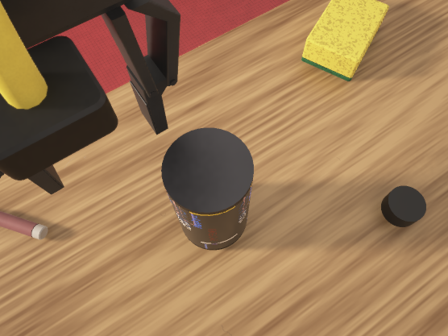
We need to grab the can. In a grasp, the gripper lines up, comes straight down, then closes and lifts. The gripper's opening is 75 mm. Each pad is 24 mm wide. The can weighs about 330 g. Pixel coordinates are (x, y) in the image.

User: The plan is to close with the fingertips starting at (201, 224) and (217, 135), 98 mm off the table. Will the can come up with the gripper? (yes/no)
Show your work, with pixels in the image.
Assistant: Way in: clear.
The fingers overlap it by 24 mm from their tips.
Width at the pads: 65 mm
Once gripped, the pads press on it head-on.
Weight: about 330 g
Center of mass: (211, 196), 0 mm horizontally from the middle of where it's gripped
The pads can hold that.
Answer: yes
